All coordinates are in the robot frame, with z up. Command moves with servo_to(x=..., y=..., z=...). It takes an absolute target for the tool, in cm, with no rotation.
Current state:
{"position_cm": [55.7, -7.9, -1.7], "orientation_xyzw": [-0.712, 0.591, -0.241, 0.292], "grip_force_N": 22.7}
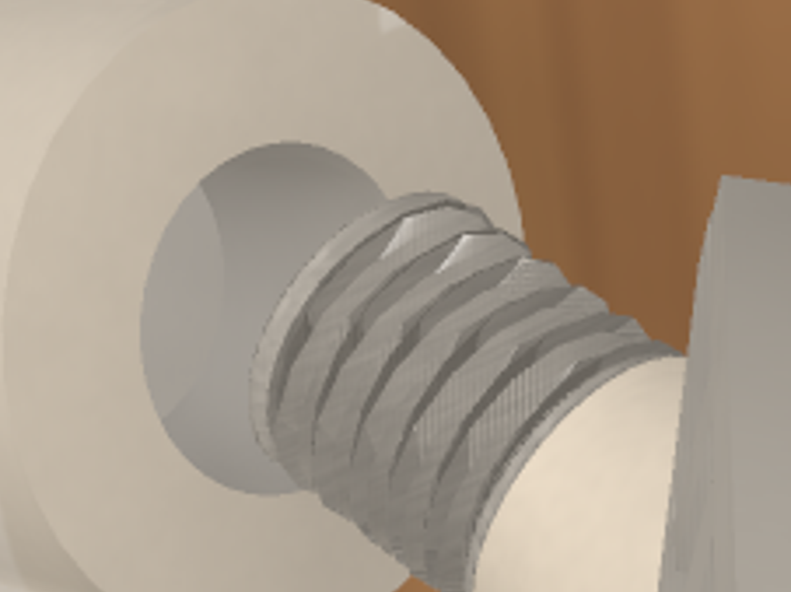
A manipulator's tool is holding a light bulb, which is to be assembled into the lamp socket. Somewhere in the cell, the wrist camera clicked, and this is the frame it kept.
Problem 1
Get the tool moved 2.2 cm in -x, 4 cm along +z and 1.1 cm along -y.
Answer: servo_to(x=53.5, y=-9.0, z=2.3)

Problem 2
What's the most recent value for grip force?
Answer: 22.7 N
